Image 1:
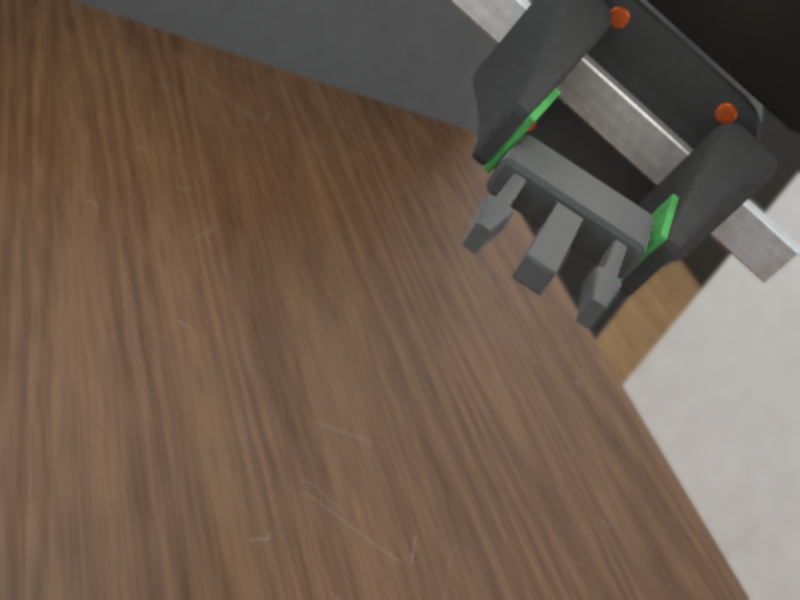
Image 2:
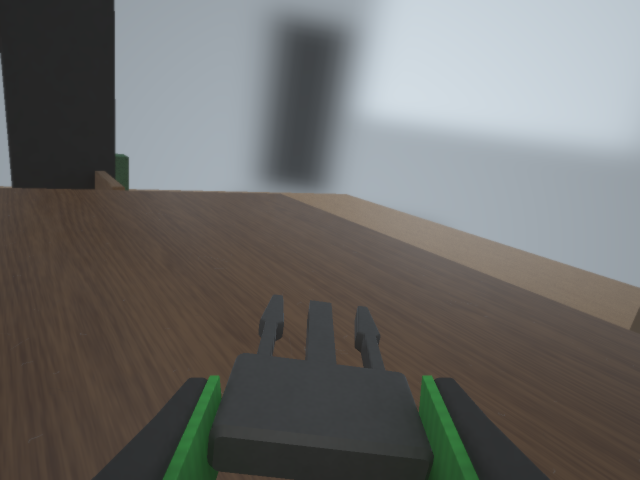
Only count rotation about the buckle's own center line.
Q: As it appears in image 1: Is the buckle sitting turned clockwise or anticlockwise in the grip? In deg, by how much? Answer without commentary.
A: anticlockwise, 9 deg
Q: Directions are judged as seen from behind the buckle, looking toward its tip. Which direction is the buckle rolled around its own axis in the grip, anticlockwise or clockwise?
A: clockwise
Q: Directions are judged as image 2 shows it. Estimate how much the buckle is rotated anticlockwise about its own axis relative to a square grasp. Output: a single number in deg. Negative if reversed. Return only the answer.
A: -9
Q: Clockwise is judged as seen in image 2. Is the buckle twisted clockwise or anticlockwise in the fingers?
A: clockwise
